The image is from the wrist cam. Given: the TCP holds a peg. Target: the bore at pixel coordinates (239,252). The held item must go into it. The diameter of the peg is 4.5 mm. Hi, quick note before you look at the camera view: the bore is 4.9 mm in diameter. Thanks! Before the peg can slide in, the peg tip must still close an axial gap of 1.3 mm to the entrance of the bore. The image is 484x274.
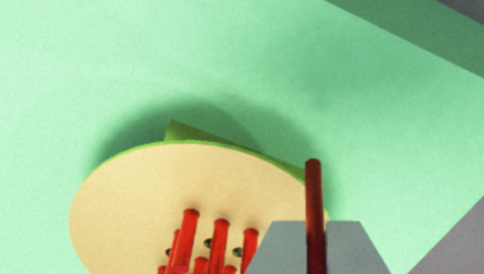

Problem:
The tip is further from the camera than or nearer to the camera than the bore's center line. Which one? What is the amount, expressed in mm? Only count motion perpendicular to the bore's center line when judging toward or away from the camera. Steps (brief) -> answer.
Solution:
Tip at (313, 163), bore at (239, 252)
Gap along the axis ≈ 1.3 mm
Pushed straight in, it lands at (312, 160)
Its miss has a component of 94.3 px nearer to the camera
Scale that way ≈ 2.53 px/mm
Offset = 94.3 / 2.53 = 37.3 mm
Answer: nearer, 37.3 mm
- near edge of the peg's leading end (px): (313, 157)
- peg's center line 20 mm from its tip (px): (314, 217)
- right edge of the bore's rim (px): (247, 252)
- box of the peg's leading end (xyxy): [304, 157, 321, 170]
